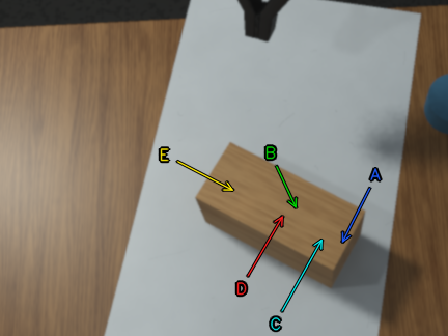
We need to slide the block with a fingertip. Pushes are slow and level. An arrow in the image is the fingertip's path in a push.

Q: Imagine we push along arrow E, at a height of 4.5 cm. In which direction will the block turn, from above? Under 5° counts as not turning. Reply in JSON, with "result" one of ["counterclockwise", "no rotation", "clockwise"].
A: {"result": "no rotation"}
